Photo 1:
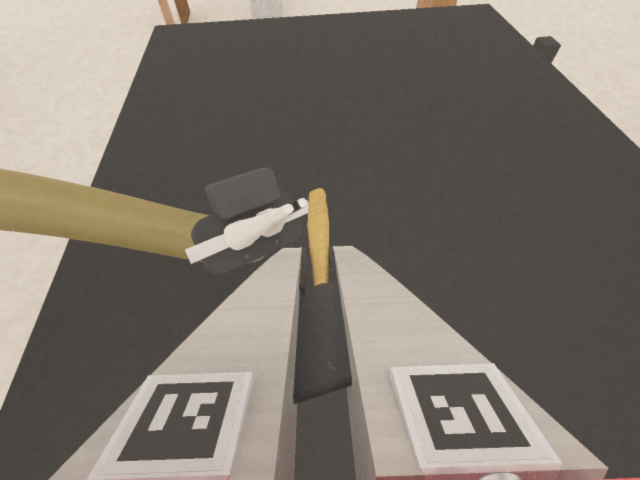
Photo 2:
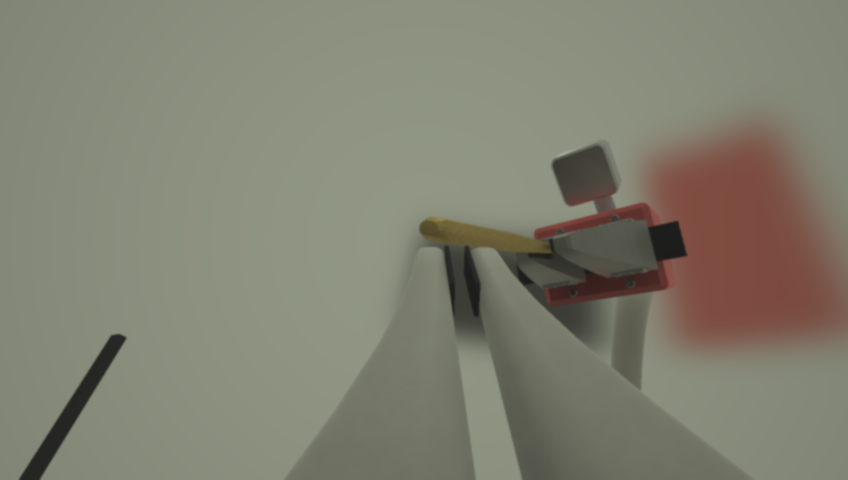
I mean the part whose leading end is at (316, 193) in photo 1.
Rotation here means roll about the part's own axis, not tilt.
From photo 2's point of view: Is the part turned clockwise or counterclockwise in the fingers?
clockwise
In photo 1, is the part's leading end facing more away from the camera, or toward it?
away
